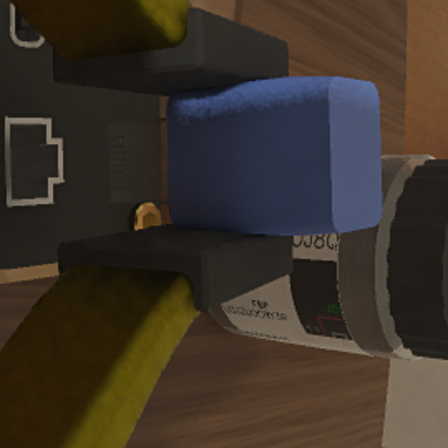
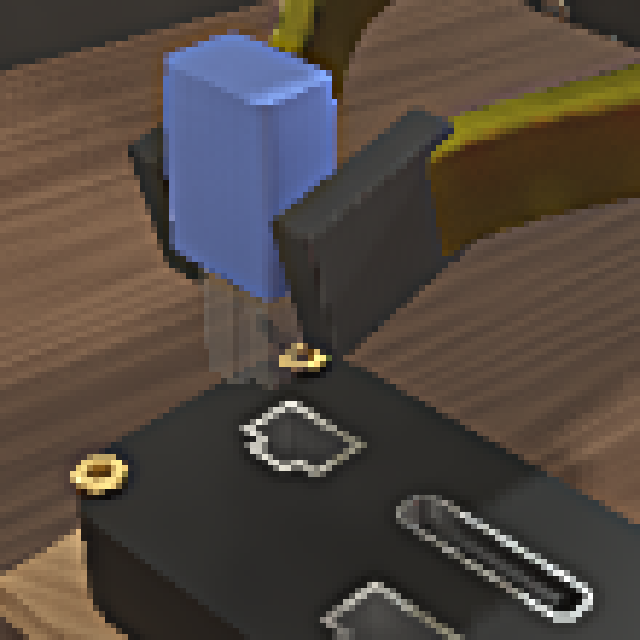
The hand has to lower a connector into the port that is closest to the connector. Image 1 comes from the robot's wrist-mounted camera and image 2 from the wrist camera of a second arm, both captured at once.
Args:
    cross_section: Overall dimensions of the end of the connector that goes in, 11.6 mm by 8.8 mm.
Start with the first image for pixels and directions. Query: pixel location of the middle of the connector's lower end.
(124, 162)

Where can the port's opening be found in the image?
(29, 161)

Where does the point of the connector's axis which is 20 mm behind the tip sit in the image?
(225, 158)

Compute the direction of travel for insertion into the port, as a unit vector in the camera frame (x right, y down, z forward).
[-0.76, 0.02, 0.64]

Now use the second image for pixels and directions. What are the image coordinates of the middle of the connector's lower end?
(257, 360)

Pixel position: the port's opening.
(303, 437)

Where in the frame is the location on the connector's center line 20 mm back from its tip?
(252, 221)

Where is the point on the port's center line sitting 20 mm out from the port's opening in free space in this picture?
(301, 311)

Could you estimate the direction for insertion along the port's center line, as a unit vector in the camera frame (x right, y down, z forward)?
[-0.04, 0.84, 0.54]

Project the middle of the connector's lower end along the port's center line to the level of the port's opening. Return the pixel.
(260, 459)

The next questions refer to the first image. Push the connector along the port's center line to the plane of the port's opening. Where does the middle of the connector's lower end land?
(64, 164)

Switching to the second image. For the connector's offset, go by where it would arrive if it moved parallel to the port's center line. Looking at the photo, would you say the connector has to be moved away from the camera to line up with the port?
Yes

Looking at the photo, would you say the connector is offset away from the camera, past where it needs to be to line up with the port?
No

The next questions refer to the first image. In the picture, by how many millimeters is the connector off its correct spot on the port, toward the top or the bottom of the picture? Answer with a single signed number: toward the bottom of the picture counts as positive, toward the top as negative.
+0.7 mm
